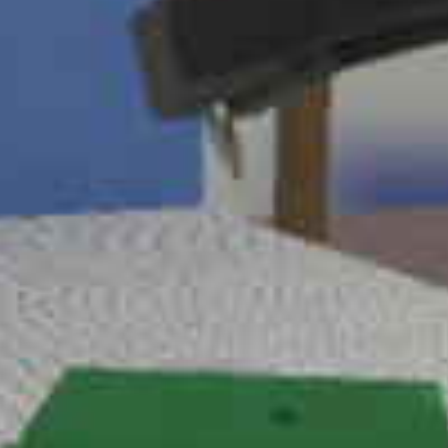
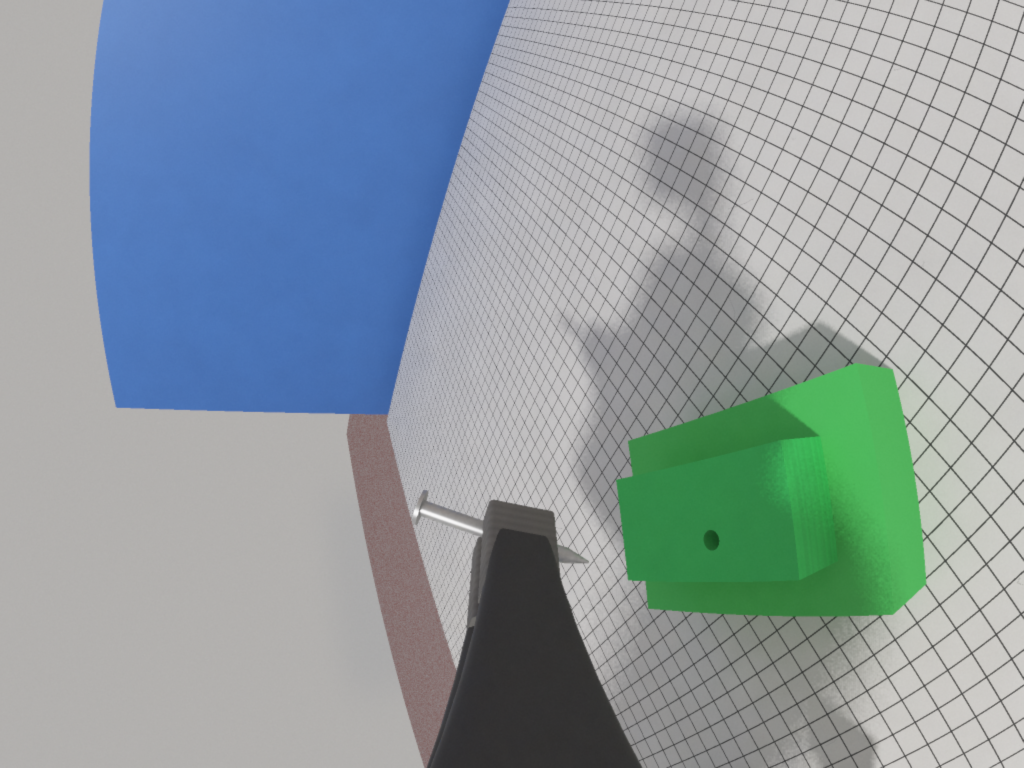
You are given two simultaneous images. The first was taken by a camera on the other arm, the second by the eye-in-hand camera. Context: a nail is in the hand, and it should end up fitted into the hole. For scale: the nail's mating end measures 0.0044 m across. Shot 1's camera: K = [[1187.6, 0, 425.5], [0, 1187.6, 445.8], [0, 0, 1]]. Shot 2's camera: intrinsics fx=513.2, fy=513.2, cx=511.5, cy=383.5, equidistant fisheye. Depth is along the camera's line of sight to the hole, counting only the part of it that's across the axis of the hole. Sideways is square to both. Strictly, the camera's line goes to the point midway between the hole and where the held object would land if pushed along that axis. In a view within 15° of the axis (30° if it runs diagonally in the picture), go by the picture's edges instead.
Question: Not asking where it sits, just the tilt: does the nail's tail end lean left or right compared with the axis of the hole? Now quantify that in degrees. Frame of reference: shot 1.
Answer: left, 20°

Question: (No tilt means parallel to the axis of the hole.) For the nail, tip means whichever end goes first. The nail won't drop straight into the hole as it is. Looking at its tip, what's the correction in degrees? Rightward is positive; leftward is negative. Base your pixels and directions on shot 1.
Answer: -20°

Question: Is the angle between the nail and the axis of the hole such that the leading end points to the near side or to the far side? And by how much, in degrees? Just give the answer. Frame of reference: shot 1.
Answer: near side, 27°

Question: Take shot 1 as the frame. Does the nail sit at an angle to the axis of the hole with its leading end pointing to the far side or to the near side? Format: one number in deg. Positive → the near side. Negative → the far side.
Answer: 27

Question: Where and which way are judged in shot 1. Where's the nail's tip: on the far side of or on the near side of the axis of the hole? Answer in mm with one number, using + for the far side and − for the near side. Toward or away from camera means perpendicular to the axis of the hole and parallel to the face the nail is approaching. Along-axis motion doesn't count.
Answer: 1.0

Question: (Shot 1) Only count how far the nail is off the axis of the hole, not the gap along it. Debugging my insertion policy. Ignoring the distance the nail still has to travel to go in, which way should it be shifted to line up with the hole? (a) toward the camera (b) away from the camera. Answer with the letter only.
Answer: a

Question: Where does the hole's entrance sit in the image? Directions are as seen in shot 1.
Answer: (282, 416)

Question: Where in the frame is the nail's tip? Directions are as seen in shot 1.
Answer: (241, 184)

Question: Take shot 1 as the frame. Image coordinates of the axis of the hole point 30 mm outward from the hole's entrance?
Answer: (286, 250)

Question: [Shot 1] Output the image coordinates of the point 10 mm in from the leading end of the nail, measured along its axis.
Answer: (221, 128)

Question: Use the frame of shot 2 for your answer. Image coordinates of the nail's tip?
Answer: (588, 562)

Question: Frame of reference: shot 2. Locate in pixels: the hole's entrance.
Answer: (711, 540)

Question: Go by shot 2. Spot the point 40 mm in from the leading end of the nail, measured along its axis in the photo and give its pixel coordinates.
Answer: (444, 515)

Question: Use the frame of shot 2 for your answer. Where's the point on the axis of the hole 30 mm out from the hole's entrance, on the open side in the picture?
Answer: (637, 558)

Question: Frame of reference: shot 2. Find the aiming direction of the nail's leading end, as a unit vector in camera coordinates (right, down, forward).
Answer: [0.95, 0.31, -0.04]

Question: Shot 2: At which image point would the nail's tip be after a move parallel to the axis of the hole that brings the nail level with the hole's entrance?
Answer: (693, 539)

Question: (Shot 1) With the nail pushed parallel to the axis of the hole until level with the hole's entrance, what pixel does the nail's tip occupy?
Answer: (239, 414)

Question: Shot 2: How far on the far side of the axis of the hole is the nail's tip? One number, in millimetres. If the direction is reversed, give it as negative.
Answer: 7.5

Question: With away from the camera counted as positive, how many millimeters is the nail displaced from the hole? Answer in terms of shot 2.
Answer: 7.5 mm
